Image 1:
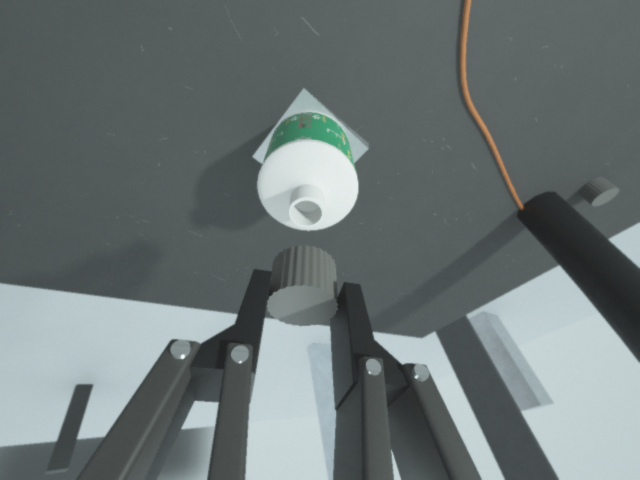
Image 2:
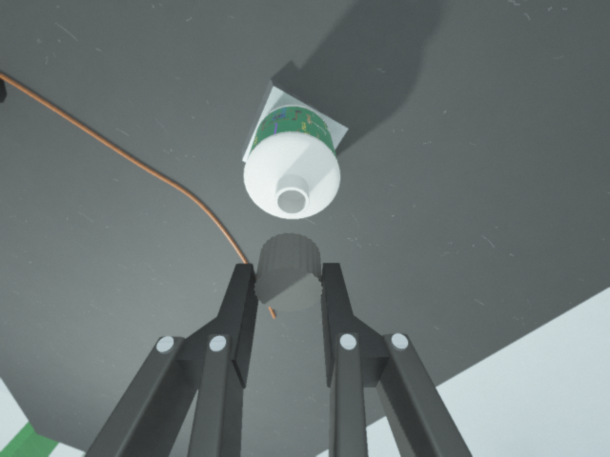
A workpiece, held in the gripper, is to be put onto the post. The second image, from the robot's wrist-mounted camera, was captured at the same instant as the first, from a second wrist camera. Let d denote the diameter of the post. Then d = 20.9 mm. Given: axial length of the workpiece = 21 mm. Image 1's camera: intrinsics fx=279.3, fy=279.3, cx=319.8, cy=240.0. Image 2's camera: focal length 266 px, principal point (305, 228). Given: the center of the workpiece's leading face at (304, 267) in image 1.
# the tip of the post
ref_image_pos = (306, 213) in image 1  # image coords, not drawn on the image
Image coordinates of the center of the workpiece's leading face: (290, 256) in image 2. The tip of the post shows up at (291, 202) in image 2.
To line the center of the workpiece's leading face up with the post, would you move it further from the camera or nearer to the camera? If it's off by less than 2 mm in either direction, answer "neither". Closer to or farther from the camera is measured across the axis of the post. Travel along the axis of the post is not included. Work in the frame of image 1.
neither
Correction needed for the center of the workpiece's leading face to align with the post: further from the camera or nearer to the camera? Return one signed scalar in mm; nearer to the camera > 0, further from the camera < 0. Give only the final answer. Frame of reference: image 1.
-0.8
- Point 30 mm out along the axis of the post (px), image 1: (304, 249)
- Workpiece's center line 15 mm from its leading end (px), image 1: (302, 295)
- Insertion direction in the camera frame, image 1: [-0.01, -0.65, 0.76]
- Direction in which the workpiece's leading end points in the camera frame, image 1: [-0.01, -0.68, 0.73]
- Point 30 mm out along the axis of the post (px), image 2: (290, 236)
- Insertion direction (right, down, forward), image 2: [-0.02, -0.64, 0.76]
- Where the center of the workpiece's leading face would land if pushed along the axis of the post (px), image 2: (291, 203)
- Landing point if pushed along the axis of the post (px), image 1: (307, 212)
